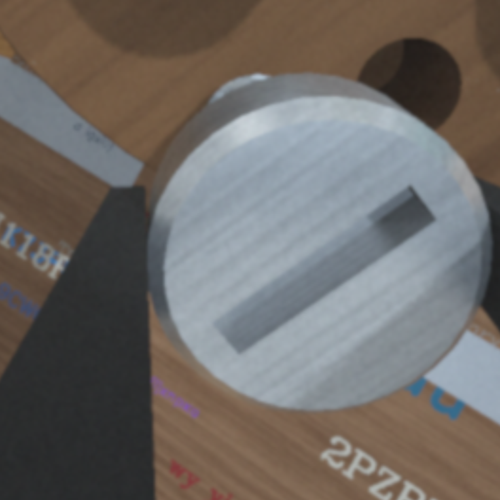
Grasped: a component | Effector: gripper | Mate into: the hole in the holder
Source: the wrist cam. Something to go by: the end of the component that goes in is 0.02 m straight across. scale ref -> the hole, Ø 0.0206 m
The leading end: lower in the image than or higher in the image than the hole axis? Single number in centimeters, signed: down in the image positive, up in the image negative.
+0.6
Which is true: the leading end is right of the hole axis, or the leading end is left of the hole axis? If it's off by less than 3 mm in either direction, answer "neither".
left
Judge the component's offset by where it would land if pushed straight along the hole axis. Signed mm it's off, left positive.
30 mm
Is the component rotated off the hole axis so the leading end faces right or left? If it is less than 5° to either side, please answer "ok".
ok
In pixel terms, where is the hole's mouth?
(408, 90)
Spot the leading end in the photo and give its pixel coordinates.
(253, 123)
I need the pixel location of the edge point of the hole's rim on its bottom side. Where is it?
(402, 140)
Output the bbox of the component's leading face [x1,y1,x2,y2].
[205, 77, 300, 169]
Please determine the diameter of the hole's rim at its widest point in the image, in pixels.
110
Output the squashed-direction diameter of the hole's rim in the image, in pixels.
98
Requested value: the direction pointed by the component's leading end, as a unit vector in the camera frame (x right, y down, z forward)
[0.01, -0.23, 0.97]
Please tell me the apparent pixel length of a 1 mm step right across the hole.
5.2
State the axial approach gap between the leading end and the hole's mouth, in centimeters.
0.3
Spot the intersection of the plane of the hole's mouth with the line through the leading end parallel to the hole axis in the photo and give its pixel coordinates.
(250, 119)
